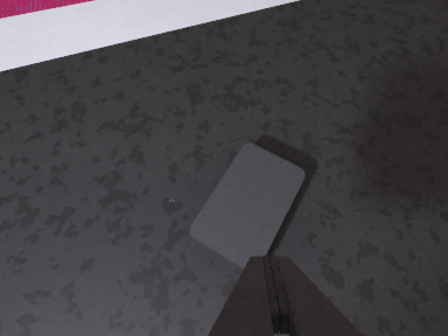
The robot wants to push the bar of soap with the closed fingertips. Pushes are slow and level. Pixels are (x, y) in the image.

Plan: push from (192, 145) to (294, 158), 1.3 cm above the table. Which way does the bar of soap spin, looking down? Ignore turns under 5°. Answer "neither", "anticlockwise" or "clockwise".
clockwise
